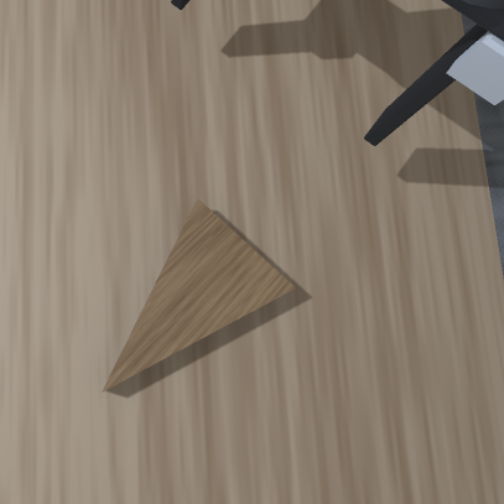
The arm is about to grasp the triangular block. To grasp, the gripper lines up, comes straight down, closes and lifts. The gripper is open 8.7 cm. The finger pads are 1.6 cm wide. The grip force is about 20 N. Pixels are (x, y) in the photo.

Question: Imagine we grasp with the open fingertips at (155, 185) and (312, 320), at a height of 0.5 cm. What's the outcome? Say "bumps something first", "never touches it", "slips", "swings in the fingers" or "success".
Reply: success
